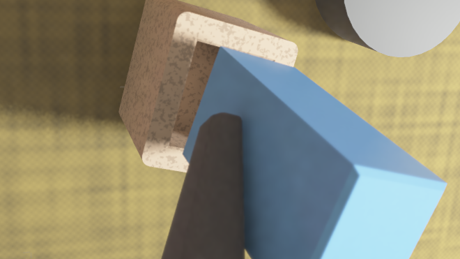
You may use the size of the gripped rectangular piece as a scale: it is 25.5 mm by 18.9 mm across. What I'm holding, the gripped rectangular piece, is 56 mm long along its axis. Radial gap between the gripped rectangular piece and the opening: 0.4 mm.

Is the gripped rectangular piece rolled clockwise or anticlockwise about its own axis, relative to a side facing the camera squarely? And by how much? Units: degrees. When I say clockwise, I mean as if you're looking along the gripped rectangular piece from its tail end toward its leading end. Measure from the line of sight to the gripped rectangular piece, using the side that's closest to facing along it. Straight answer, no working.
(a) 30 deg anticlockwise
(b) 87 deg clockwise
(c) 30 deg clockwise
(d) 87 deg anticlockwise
a
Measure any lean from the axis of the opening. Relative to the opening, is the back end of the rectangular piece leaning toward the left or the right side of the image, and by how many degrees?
Toward the right side, 4 degrees
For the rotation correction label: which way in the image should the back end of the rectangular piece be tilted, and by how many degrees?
Left, 4°
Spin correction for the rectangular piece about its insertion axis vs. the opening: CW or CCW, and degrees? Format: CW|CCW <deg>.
CCW 2
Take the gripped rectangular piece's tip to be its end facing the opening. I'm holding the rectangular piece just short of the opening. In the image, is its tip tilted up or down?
Up
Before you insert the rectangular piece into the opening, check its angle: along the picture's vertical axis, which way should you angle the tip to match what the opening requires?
Down
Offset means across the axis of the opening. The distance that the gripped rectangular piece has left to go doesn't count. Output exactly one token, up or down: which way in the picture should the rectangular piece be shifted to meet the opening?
down
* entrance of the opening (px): [221, 103]
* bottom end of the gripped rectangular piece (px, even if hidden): [237, 108]
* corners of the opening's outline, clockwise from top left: [197, 41], [272, 61], [243, 160], [169, 146]
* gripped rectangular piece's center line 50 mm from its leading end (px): [351, 230]
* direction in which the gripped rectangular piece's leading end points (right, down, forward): [-0.42, -0.46, 0.78]
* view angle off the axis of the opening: 22 deg
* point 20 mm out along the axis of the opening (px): [247, 127]
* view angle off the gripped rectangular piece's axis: 32 deg
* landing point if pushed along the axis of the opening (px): [220, 94]
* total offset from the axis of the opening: 2.4 mm
